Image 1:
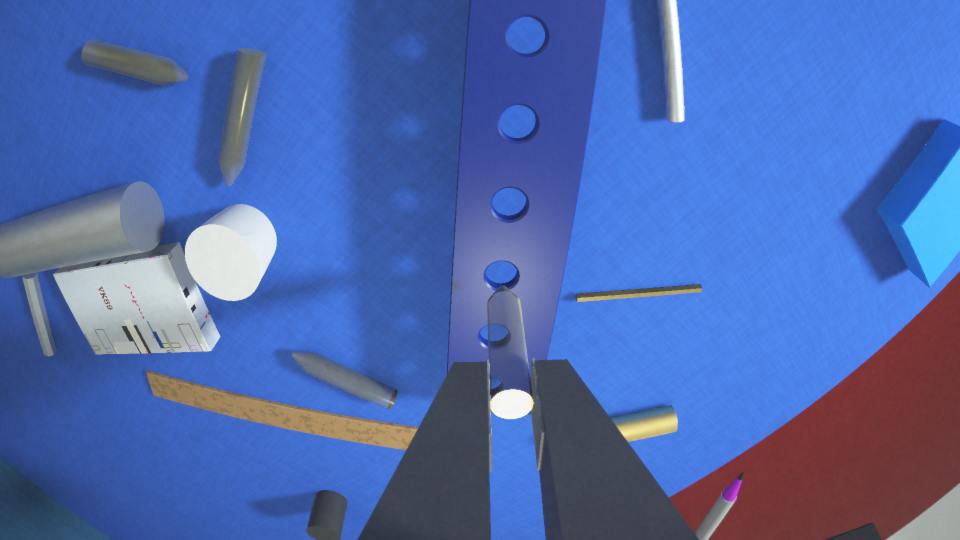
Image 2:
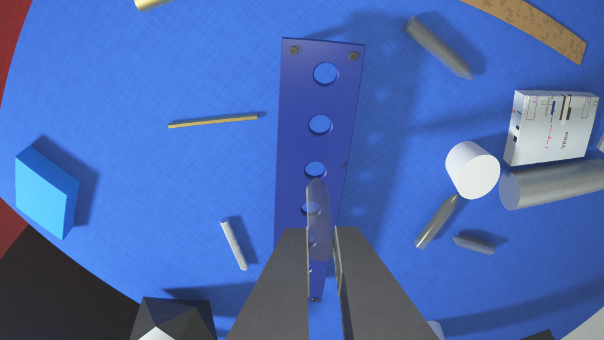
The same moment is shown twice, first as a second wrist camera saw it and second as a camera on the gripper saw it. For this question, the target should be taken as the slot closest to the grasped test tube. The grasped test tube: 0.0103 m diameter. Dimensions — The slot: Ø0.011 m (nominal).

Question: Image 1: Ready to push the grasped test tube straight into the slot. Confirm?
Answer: Yes. It's lined up and straight, so push it straight in.
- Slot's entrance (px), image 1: [501, 276]
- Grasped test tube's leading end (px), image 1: [502, 288]
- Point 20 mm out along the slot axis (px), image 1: [504, 310]
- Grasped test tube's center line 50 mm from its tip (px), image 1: [511, 402]
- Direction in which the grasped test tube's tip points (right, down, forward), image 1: [-0.01, -0.51, 0.86]
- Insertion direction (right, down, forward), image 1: [-0.01, -0.51, 0.86]
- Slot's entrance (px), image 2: [315, 171]
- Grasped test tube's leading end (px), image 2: [316, 179]
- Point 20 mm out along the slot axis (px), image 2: [317, 192]
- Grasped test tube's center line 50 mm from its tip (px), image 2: [321, 250]
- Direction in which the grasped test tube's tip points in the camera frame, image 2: [-0.01, -0.51, 0.86]
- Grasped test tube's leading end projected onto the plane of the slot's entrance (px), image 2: [315, 171]
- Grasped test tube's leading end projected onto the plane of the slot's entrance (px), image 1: [501, 276]

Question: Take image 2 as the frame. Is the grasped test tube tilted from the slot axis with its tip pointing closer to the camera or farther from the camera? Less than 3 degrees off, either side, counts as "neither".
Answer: neither
